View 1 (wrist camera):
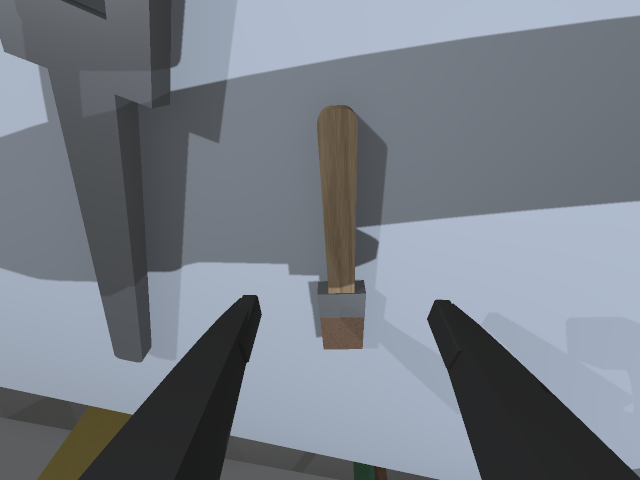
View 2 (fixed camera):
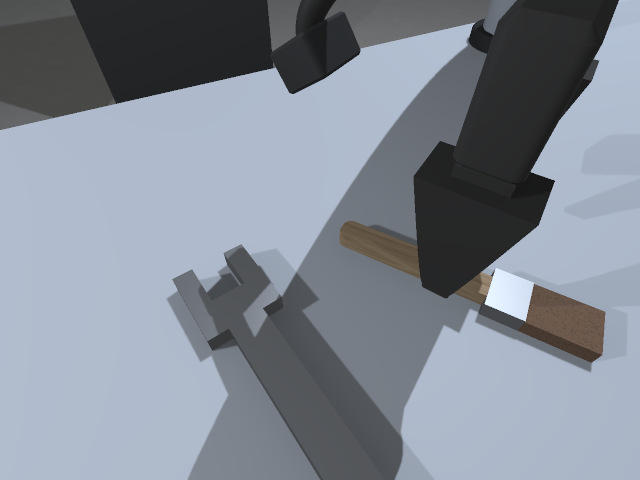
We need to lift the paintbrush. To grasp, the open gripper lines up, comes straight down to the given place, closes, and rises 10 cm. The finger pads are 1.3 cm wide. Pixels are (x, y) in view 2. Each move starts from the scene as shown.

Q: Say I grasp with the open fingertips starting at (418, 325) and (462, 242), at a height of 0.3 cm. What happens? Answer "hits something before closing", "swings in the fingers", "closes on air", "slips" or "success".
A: success

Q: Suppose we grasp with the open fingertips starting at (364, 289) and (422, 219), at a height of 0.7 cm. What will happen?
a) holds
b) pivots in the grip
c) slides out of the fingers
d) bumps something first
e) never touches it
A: a

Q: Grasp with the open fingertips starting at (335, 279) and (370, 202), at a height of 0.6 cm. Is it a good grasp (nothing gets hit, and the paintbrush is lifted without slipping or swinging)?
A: Yes
